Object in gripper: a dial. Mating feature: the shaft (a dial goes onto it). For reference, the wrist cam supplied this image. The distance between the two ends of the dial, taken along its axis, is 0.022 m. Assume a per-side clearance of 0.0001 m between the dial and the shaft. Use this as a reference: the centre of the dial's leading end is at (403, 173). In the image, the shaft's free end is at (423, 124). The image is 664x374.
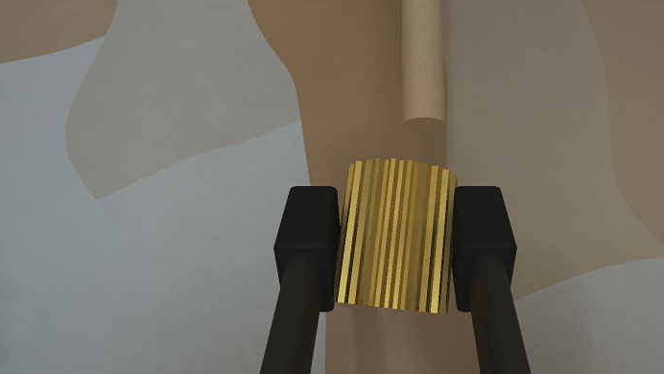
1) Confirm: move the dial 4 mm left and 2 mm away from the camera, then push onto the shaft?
No. That move goes the wrong way. Swing the dial's rear end 6° right, pivoting on its leading end. Shift the dial 4 mm right and 2 mm away from the camera. Then guide it straight on.

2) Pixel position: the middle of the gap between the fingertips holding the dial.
(395, 218)

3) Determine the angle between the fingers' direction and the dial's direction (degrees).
41°

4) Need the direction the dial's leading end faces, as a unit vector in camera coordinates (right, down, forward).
[0.11, -0.96, 0.28]

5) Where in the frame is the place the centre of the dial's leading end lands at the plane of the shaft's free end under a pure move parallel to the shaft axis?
(402, 120)

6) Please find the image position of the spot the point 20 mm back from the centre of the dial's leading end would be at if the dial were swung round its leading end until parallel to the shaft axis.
(403, 295)

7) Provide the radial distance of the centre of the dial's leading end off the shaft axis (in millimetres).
4 mm
